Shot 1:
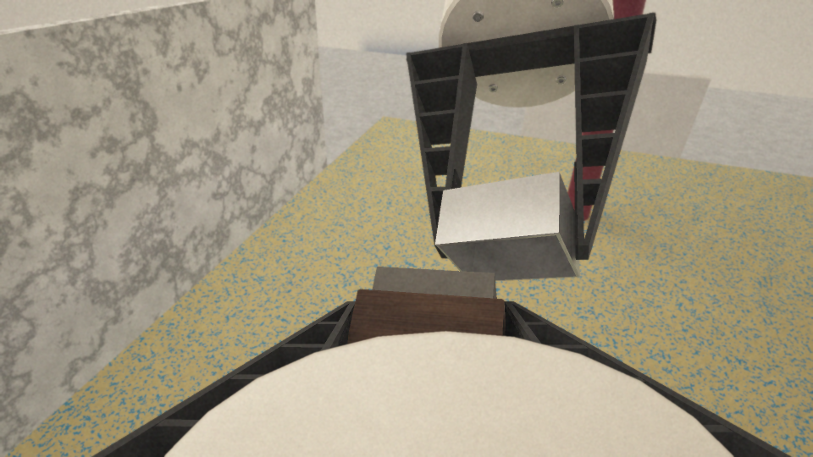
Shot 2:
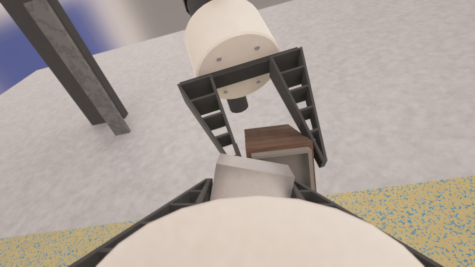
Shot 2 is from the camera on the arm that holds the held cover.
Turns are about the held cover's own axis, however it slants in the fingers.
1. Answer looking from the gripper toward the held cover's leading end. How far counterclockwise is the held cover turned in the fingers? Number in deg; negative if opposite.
-10
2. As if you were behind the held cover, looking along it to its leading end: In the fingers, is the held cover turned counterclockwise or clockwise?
Clockwise
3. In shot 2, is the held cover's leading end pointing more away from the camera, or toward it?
Away
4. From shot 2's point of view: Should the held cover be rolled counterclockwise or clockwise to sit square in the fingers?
Counterclockwise
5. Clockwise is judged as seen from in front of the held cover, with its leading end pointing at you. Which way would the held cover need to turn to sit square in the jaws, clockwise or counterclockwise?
Clockwise
